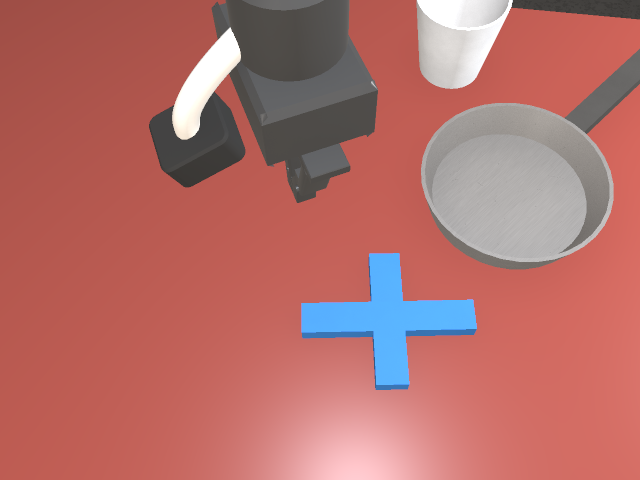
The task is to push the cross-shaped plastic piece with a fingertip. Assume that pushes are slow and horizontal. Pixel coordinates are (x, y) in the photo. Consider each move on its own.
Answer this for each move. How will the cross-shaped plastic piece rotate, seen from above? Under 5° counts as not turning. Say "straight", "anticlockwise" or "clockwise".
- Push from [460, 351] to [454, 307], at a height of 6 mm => anticlockwise
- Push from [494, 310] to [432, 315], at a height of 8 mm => straight
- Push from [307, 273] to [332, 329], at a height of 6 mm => anticlockwise
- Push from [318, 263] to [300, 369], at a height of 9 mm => anticlockwise
